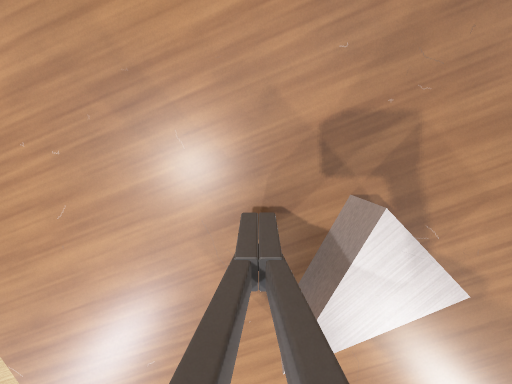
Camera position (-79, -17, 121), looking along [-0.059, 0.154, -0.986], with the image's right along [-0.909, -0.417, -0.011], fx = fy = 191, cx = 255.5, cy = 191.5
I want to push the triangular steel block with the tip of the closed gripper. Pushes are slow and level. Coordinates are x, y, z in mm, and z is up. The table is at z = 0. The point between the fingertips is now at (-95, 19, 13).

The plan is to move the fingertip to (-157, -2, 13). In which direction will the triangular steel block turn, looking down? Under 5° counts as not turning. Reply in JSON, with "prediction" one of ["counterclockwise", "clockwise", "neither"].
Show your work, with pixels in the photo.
The push goes from (258, 226) to (366, 239).
In the photo, it goes mostly right.
The center of mass is at (358, 276). Projected to the push's height, it's at (354, 272).
The push's line passes above the center of mass.
Pushing right, above the center of mass, turns it clockwise.
Answer: {"prediction": "clockwise"}

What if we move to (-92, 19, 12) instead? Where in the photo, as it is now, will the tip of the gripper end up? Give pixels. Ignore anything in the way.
(254, 224)
